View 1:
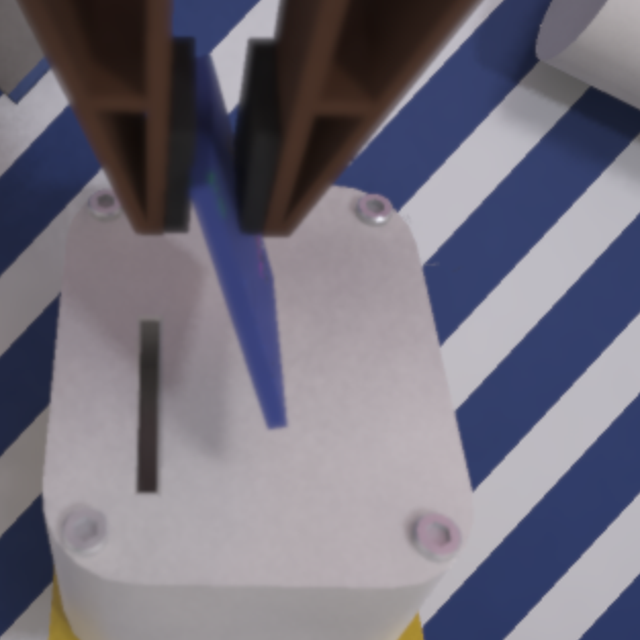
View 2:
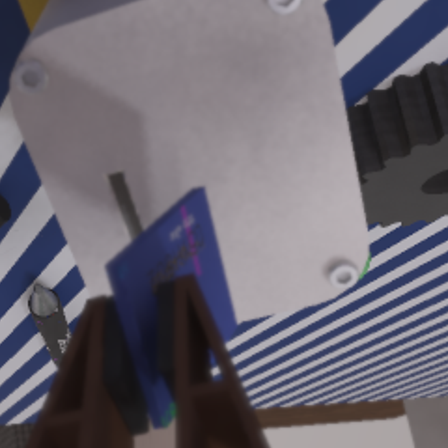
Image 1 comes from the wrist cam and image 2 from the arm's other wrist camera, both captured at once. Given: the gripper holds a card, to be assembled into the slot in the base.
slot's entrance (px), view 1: (148, 398)
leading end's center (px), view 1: (271, 347)
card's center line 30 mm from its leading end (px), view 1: (206, 131)
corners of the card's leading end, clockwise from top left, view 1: (257, 280), (273, 277), (288, 428), (268, 431)
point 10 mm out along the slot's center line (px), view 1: (149, 356)
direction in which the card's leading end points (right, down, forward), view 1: [0.28, 0.77, 0.58]
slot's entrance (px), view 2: (136, 236)
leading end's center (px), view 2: (216, 258)
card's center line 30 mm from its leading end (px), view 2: (142, 343)
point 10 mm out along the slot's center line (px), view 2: (133, 265)
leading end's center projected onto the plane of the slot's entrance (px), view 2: (214, 218)
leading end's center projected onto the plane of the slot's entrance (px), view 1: (259, 405)
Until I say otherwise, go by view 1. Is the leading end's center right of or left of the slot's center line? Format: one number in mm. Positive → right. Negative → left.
14
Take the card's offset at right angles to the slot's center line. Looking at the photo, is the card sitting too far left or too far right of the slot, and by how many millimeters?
Too far right, 14 mm
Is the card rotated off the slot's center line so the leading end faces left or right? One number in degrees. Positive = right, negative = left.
18.6
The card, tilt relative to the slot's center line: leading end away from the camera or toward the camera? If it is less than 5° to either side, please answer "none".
toward
